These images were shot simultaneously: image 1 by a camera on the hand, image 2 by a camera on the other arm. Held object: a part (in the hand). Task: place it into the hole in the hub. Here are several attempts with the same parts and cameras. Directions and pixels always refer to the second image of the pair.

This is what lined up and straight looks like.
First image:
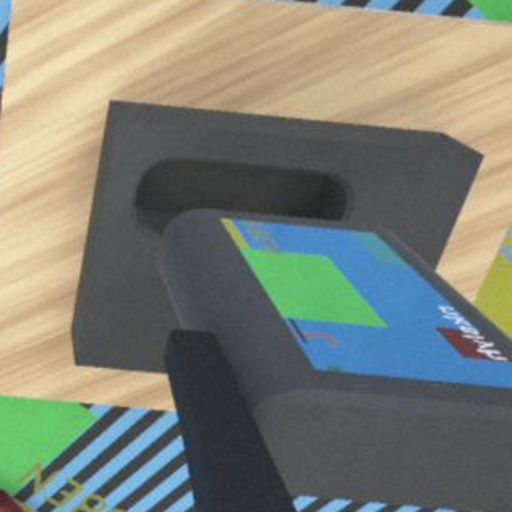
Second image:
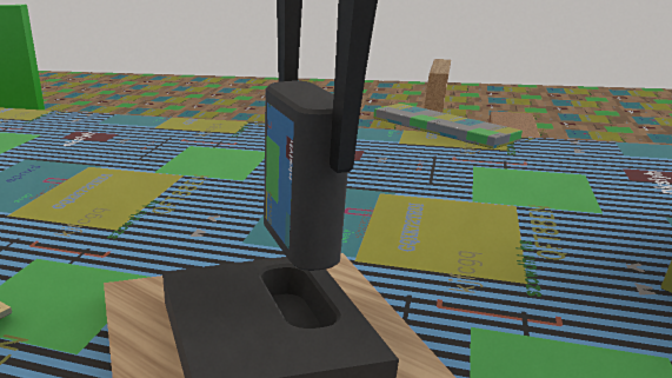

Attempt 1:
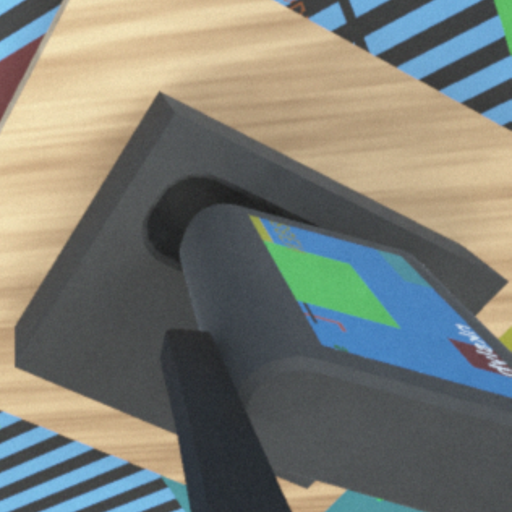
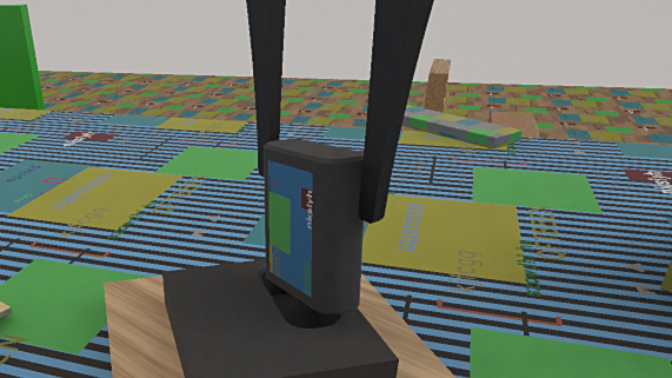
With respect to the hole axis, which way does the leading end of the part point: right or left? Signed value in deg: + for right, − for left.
2.3
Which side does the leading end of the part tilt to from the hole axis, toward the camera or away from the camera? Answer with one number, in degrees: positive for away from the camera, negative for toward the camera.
-6.5
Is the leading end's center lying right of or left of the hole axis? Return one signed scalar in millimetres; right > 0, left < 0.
5
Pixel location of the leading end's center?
x=309, y=291
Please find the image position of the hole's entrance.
x=297, y=292
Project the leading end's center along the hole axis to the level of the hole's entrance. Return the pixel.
x=309, y=299

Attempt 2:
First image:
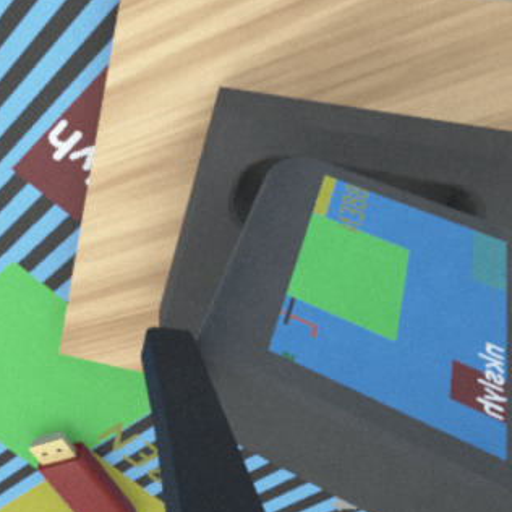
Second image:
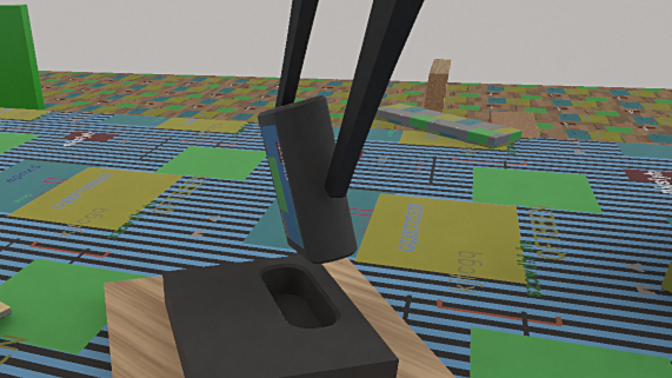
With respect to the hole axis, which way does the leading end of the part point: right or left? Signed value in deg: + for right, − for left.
15.6
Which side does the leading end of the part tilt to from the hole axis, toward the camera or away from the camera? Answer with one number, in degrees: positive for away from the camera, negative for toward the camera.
-11.7
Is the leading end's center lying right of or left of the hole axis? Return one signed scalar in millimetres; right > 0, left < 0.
8
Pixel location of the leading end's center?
x=320, y=248
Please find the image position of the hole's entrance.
x=297, y=292
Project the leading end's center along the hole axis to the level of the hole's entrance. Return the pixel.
x=317, y=290
